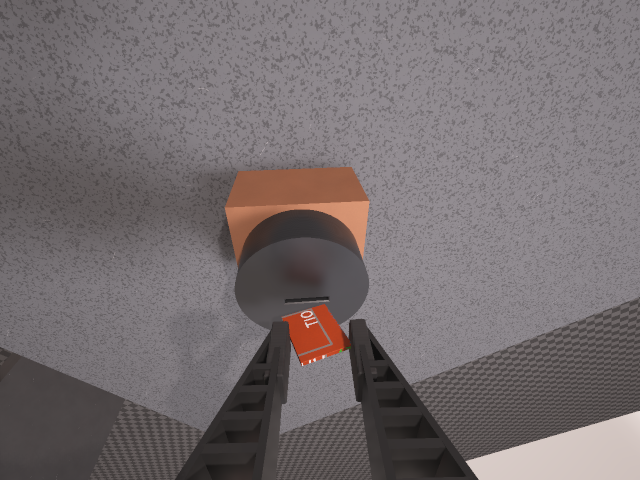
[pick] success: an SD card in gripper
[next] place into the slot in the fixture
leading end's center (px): (303, 311)
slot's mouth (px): (306, 300)
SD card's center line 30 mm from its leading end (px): (325, 352)
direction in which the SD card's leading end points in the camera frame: [-0.36, -0.37, 0.86]
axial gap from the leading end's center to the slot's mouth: 10.8 mm
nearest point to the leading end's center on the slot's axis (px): (307, 315)
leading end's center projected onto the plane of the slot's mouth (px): (302, 296)
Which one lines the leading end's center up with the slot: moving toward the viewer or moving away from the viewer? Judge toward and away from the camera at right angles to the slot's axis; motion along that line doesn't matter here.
away
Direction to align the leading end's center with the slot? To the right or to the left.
right
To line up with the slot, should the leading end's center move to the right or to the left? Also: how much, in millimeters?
right, 2.1 mm
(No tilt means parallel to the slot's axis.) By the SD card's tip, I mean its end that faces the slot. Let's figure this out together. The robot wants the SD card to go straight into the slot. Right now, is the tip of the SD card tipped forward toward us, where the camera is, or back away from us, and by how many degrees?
Back away from us, 10.7 degrees.
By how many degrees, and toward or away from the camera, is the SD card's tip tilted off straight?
10.7 degrees, away from the camera.
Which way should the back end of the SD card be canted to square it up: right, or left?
It should be canted left.
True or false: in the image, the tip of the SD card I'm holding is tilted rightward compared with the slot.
False
